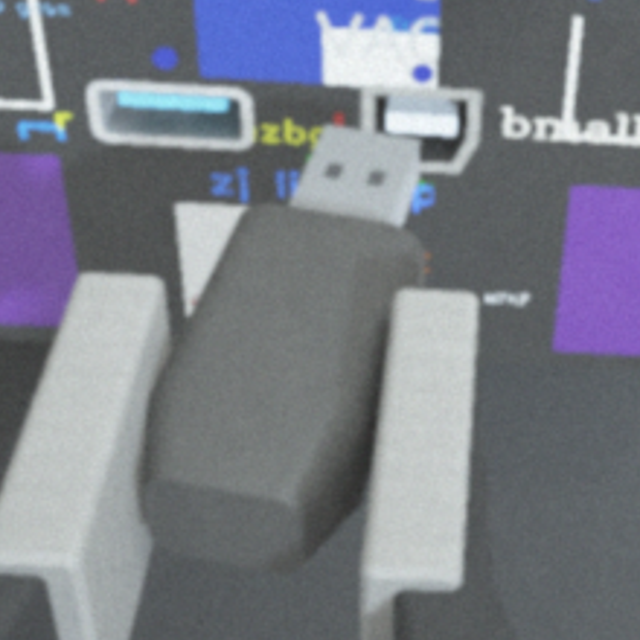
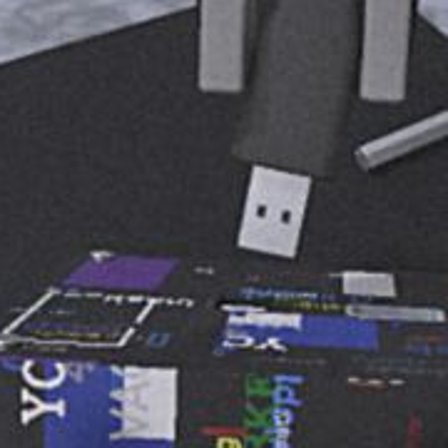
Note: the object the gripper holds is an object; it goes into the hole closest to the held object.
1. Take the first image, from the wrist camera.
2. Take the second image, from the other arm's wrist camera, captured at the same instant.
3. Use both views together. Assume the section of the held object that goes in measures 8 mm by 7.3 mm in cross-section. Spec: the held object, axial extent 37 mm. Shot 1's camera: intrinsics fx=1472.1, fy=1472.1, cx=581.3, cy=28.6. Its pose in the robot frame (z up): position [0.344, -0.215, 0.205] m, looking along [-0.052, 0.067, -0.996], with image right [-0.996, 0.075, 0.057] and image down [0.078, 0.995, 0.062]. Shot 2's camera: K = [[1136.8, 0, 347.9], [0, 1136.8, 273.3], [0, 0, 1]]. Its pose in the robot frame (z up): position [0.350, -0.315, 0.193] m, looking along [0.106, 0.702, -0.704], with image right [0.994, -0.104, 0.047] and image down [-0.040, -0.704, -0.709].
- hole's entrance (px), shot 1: [420, 129]
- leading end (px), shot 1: [373, 163]
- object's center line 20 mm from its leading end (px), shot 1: [302, 336]
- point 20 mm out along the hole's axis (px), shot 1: [402, 289]
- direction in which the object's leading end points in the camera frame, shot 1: [0.15, -0.56, 0.81]
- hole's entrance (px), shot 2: [244, 304]
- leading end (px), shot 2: [267, 247]
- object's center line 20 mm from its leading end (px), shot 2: [296, 111]
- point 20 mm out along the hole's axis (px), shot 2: [249, 171]
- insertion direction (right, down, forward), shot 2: [-0.06, 0.98, 0.21]
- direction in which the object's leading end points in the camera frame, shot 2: [-0.22, 0.95, 0.22]
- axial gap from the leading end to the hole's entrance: 9.6 mm
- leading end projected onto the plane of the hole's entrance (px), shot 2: [264, 311]
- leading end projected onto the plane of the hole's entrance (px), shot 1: [384, 93]

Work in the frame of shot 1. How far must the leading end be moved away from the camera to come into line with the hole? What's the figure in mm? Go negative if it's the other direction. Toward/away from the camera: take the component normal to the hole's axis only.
3.8

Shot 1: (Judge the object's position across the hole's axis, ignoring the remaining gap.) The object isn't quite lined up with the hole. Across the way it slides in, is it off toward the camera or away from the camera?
toward

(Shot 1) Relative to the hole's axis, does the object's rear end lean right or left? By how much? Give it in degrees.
left, 9°
